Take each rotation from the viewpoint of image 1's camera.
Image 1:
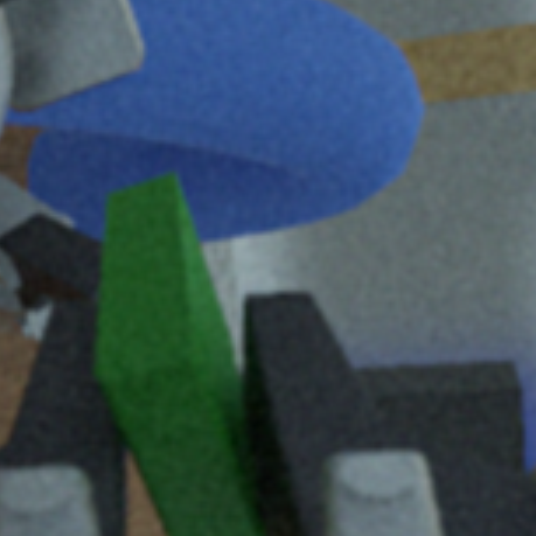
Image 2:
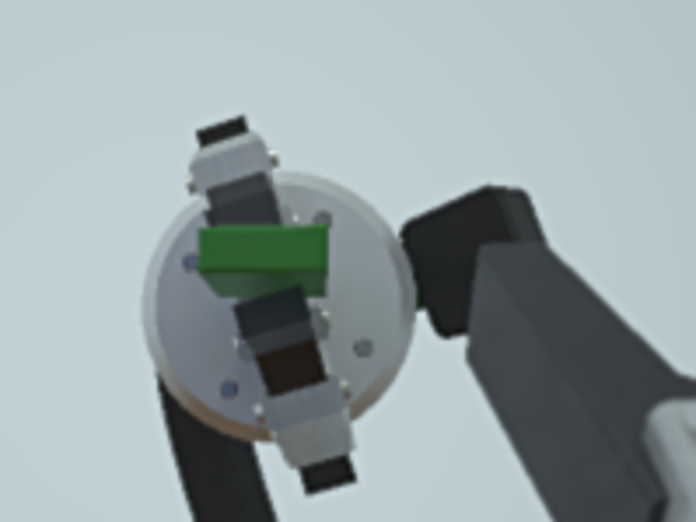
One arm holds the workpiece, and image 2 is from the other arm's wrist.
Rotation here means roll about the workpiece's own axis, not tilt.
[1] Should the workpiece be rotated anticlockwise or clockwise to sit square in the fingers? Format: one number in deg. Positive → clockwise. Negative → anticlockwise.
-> 17
